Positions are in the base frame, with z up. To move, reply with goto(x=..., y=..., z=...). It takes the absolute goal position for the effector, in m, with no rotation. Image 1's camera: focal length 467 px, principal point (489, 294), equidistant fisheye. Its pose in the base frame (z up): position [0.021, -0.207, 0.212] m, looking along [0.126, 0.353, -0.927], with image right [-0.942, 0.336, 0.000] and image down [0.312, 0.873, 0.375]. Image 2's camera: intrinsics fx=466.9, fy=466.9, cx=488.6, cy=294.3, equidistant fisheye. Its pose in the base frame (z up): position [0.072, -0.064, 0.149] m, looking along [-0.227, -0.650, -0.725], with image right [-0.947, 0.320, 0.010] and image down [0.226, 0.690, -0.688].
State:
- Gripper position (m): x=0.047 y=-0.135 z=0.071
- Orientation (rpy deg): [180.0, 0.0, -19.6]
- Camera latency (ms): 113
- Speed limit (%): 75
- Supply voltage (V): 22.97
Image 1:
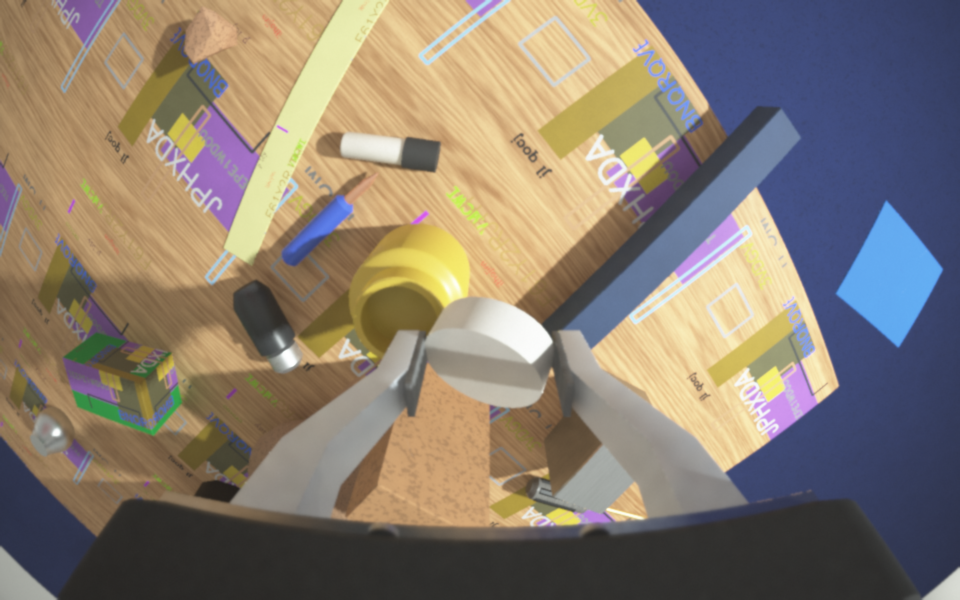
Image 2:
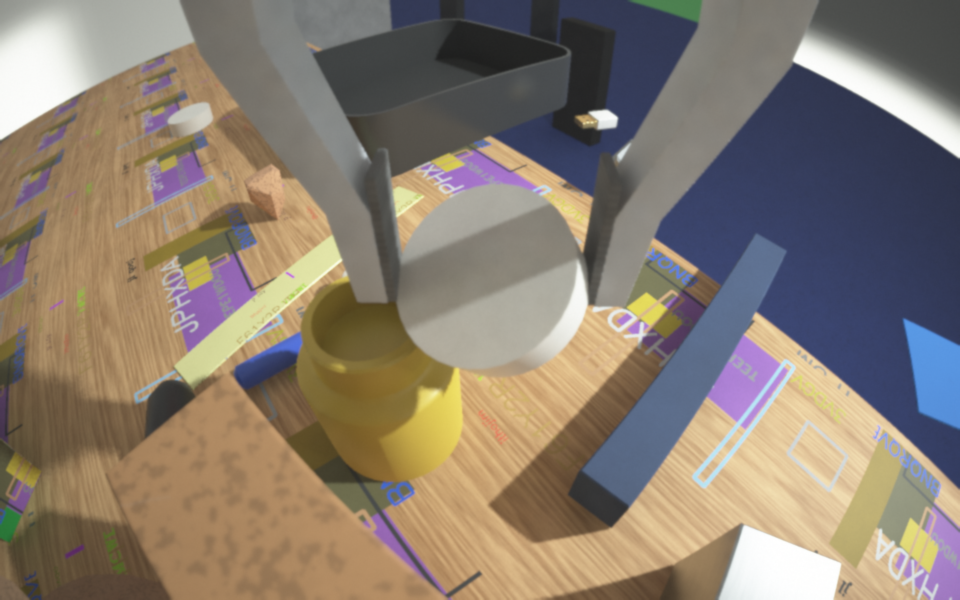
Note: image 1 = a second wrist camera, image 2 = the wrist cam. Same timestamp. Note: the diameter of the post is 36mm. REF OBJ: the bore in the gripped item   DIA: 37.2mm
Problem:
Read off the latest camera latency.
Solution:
113 ms
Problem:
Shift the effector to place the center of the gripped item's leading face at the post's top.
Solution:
goto(x=0.081, y=-0.148, z=0.059)
